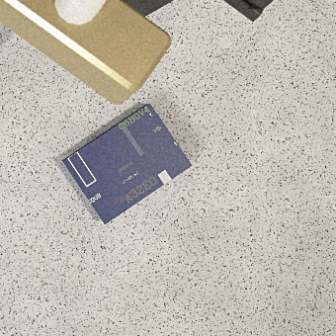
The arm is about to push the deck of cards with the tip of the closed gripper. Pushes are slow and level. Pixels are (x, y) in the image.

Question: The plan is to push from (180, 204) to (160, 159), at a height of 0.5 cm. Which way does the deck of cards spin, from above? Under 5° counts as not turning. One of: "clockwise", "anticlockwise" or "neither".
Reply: anticlockwise
